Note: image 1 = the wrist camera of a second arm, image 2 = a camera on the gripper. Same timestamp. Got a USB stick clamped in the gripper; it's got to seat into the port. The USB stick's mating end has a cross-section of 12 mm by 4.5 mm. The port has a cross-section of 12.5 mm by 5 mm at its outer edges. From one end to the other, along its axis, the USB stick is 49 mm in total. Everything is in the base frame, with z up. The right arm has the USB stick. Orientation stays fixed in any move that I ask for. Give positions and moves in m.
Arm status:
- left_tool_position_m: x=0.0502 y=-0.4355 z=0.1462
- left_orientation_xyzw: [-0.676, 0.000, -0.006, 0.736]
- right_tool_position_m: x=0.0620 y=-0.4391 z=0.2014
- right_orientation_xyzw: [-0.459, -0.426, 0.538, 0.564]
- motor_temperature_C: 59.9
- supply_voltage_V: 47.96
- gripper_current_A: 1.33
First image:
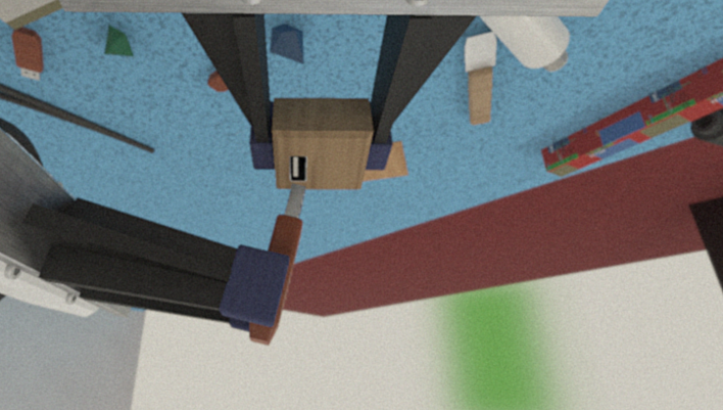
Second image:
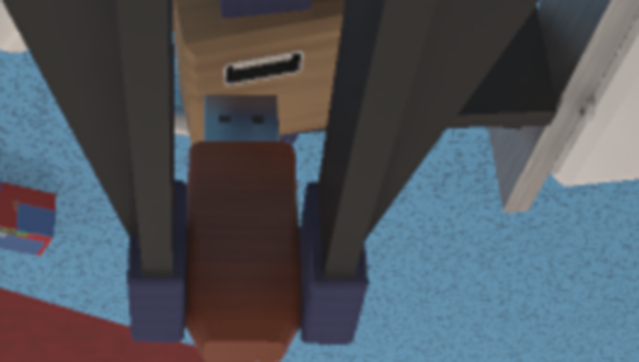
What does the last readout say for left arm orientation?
[-0.676, 0.000, -0.006, 0.736]
